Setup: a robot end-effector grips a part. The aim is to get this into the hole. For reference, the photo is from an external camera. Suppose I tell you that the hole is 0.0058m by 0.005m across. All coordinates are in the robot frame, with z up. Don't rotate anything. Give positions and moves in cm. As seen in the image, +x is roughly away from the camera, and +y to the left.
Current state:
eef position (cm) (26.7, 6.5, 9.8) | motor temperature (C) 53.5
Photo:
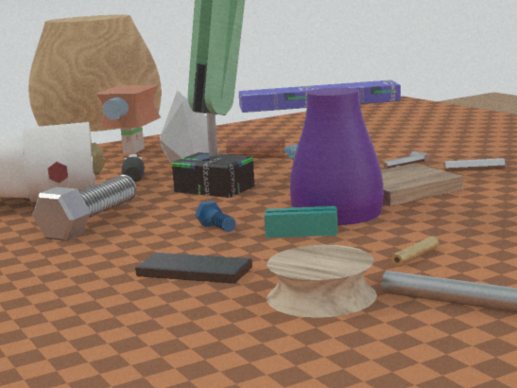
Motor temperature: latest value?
53.5 C
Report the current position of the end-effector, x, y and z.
(26.7, 6.5, 9.8)
